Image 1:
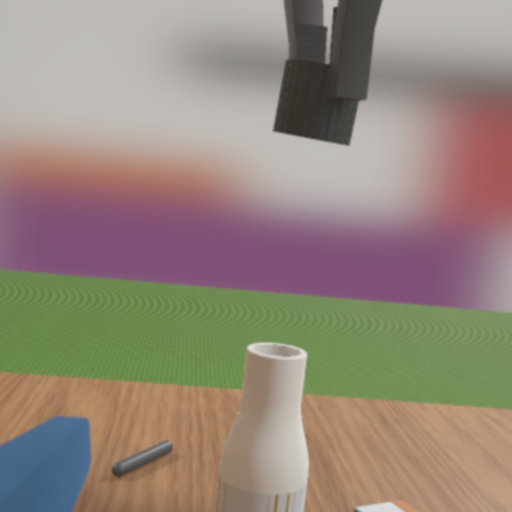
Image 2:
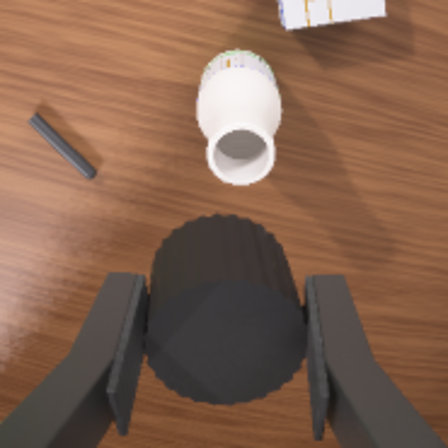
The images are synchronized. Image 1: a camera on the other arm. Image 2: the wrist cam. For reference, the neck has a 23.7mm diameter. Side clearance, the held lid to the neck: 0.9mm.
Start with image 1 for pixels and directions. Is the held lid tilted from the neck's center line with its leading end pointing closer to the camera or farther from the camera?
farther
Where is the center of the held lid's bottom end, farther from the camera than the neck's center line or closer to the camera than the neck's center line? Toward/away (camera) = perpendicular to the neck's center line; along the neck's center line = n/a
farther
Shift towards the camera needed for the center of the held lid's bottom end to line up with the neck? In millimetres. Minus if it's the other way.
8.1
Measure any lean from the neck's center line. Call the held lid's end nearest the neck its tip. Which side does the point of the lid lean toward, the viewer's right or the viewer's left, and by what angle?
The viewer's left, 5°
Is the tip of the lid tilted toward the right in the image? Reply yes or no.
no
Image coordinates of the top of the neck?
(276, 350)
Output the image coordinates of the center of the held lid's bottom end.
(310, 138)
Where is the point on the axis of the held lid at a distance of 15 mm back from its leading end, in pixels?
(319, 96)
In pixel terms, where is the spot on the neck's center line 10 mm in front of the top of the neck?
(279, 325)
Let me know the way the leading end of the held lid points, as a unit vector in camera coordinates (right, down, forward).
[-0.18, 0.94, 0.30]
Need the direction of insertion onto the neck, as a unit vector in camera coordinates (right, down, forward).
[-0.09, 0.96, 0.26]
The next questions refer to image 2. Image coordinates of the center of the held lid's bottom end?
(220, 274)
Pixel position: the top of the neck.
(241, 155)
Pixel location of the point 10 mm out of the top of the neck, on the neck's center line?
(241, 167)
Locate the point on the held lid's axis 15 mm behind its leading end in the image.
(223, 315)
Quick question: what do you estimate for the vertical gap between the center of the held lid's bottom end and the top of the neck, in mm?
80.0
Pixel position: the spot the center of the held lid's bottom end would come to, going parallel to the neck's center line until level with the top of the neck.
(223, 137)
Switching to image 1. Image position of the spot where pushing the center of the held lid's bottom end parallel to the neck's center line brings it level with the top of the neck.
(287, 346)
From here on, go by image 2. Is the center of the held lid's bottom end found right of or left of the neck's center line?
left
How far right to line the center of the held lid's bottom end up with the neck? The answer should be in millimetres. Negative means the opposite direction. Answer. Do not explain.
5.9
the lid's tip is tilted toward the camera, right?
no
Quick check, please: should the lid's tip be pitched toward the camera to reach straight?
Yes
